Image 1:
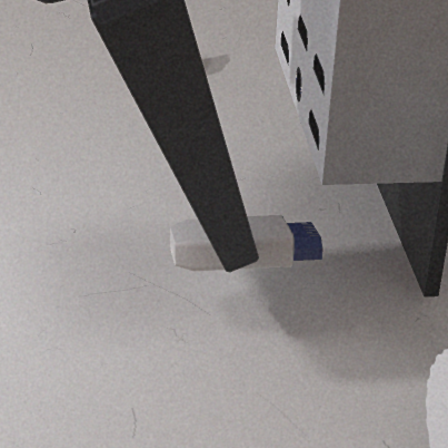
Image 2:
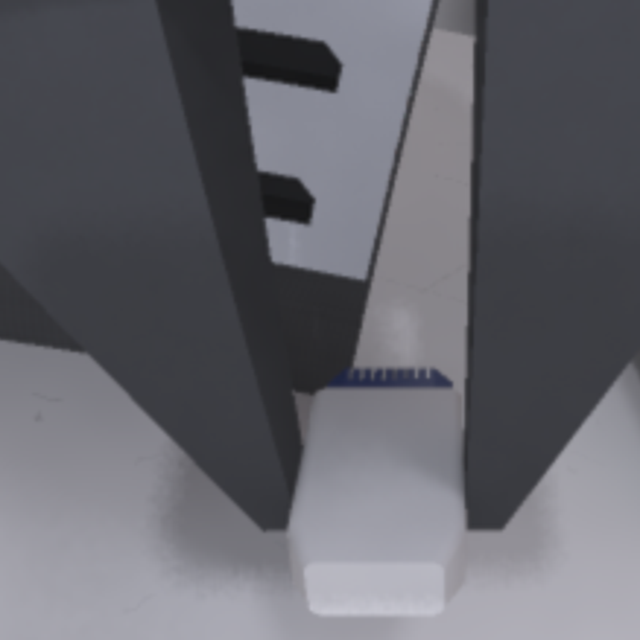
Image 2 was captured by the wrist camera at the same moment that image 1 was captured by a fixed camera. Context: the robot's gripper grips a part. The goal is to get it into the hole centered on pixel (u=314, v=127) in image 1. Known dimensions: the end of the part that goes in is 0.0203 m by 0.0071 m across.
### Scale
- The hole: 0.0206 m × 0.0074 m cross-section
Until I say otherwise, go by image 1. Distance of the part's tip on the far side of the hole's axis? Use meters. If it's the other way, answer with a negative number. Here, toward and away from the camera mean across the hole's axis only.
-0.0091
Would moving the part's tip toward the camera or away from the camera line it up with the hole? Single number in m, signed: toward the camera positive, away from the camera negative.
-0.0091
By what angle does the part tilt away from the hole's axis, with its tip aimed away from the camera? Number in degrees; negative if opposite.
1
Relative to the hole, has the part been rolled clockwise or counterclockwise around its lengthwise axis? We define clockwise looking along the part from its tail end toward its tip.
Counterclockwise
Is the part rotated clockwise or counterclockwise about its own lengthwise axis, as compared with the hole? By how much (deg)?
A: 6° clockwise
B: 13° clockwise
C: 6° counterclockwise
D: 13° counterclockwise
D
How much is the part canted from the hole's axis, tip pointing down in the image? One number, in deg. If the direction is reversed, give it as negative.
-1
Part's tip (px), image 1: (316, 238)
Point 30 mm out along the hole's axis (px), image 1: (228, 129)
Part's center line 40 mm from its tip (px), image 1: (199, 244)
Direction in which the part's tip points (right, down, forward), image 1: [1.00, -0.05, 0.08]
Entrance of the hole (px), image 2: (247, 191)
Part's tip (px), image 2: (390, 385)
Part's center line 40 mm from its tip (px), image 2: (378, 541)
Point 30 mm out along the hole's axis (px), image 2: (200, 269)
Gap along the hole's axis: 0.0020 m
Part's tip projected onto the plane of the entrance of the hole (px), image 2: (391, 379)
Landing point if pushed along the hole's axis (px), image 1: (322, 238)
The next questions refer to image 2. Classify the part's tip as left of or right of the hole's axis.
Right
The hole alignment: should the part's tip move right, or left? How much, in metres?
Left, 0.0306 m
